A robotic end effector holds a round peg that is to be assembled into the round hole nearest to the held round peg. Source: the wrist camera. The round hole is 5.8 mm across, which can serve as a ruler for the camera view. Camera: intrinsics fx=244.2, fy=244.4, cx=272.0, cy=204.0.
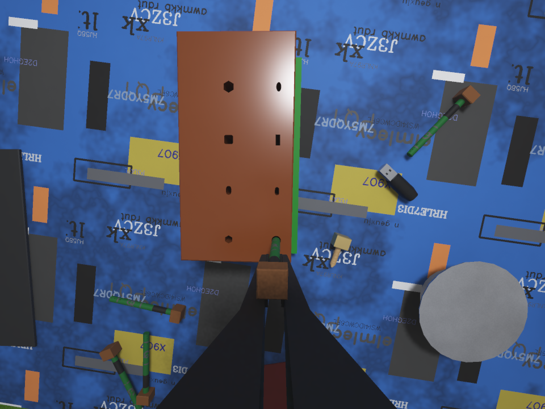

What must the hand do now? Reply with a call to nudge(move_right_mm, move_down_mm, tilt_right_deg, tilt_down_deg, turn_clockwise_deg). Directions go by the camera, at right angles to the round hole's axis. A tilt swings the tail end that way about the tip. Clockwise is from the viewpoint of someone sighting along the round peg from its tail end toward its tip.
nudge(0.0, 0.0, 0, 0, 0)
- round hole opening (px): (276, 240)
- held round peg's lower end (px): (276, 241)
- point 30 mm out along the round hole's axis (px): (274, 254)
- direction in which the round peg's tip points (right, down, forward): [0.04, -0.09, 1.00]
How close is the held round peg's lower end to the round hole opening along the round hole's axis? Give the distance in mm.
Hard to tell when looking along the axis: roughly 0 to 7 mm. A look from the side would settle it.
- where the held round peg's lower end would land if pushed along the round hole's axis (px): (276, 240)
